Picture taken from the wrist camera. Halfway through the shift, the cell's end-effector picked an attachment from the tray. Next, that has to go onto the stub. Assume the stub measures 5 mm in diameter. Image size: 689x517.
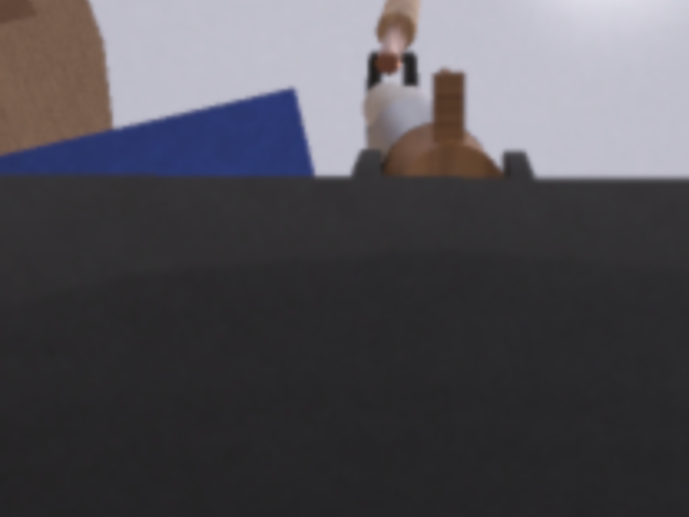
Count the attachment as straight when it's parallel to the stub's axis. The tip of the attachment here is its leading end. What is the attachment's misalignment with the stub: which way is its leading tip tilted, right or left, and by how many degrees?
Left, 10 degrees
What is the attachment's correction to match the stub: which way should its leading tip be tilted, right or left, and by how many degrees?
Right, 10 degrees
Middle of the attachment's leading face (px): (388, 107)
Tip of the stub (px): (388, 63)
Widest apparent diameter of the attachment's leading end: 54 px
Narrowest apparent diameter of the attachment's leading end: 52 px
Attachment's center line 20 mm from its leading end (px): (406, 134)
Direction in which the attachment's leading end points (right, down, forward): [-0.18, -0.15, 0.97]
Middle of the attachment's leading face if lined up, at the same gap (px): (377, 108)
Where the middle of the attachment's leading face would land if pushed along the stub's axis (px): (398, 63)
